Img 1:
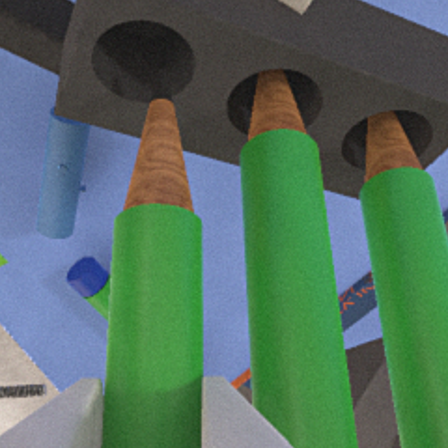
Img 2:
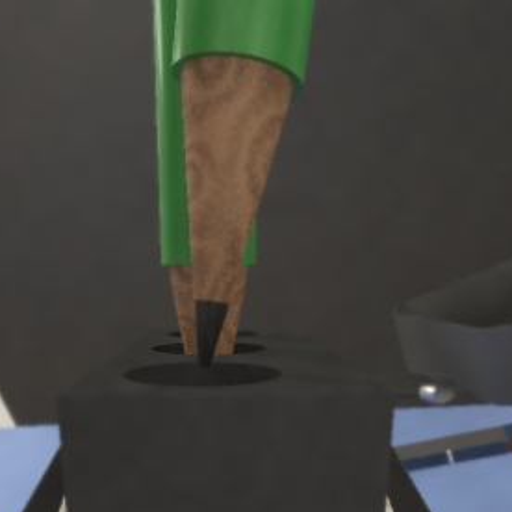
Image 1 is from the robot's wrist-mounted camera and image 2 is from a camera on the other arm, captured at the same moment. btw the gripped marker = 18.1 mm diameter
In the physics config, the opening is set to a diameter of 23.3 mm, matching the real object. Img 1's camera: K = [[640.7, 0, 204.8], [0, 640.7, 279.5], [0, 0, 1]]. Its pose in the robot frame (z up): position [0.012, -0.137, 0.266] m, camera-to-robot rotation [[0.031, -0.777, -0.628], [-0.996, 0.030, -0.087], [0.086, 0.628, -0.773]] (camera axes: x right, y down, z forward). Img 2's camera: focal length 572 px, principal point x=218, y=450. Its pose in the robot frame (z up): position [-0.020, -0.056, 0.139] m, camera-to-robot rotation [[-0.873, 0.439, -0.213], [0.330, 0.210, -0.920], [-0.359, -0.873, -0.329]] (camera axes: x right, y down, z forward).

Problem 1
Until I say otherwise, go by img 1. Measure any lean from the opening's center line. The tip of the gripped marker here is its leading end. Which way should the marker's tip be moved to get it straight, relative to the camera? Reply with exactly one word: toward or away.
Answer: away
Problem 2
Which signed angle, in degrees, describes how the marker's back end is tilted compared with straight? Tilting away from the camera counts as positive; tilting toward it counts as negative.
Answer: +8°
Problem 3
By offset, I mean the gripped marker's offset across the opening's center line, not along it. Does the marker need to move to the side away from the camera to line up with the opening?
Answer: No
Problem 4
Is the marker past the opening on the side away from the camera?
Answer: Yes
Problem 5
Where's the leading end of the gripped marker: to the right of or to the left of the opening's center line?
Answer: right
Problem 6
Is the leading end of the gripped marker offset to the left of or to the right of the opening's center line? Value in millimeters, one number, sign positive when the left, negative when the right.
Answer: -4.2
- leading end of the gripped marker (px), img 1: x=162, y=71
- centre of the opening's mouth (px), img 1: x=143, y=64
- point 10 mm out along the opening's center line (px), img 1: x=142, y=96
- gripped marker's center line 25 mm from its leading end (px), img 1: x=160, y=165
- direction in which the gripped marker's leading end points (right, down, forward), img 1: [0.00, -0.92, 0.38]
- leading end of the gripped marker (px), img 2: x=204, y=366
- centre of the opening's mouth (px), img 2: x=202, y=372
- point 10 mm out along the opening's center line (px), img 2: x=201, y=302
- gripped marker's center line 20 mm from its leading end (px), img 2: x=219, y=229
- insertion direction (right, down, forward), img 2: [0.00, 0.96, 0.28]
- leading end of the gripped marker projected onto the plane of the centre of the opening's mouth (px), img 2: x=204, y=368
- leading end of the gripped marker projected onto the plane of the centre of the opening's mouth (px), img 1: x=162, y=70
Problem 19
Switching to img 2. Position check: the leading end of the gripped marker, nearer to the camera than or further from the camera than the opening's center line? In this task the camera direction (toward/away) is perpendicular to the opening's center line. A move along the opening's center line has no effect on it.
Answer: further
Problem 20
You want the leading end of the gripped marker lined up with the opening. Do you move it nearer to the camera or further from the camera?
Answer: nearer
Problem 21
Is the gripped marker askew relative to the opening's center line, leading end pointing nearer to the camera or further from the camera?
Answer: nearer
